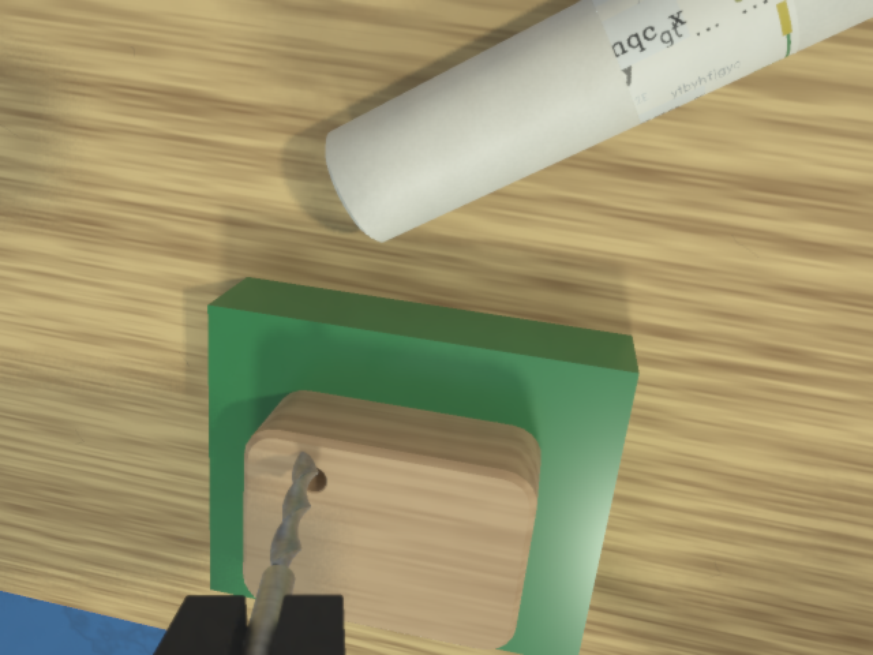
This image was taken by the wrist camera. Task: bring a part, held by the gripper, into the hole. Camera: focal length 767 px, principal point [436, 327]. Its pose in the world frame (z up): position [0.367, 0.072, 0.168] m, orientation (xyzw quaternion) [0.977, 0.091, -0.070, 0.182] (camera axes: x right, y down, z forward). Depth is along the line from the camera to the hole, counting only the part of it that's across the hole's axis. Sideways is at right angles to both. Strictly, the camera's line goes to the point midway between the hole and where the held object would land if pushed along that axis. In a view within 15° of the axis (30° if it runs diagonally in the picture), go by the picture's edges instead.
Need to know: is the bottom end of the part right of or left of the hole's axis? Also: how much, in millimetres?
2.7 mm left
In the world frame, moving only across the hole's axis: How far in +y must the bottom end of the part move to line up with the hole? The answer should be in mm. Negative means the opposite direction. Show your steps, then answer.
Move right ≈ 2.7 mm, along [0.93, -0.37, 0.00]
Move away from the camera ≈ 3.4 mm, along [-0.37, -0.93, 0.00]
y: 2.7 × -0.37 + 3.4 × -0.93 = -4.2 mm
So: -4.2
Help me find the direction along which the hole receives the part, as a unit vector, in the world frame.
[0.00, 0.00, -1.00]
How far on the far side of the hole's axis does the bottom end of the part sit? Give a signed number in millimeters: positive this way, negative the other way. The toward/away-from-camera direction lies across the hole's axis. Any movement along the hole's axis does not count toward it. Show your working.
Leading end at [307, 461], hole at [312, 479]
Gap along the axis ≈ 0.4 mm
Pushed straight in, it lands at [308, 460]
Its miss has a component of 14.1 px toward the camera
Scale that way ≈ 4.19 px/mm
Offset = 14.1 / 4.19 = 3.4 mm
So: -3.4
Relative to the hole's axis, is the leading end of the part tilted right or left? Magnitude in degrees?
9° left
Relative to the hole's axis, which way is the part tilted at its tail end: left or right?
right
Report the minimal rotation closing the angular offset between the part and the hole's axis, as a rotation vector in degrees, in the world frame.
[4, -12, 0]
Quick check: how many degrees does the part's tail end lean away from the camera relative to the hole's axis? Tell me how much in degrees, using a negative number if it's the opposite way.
-8
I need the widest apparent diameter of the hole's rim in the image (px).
29
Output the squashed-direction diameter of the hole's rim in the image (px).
24
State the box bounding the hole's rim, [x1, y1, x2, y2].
[298, 467, 326, 492]
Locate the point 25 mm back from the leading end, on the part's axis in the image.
[289, 533]
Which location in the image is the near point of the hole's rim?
[318, 469]
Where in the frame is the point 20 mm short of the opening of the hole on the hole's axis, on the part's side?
[276, 539]
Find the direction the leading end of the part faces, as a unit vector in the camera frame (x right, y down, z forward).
[-0.04, -0.31, 0.95]
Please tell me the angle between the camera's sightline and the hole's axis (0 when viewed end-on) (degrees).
37
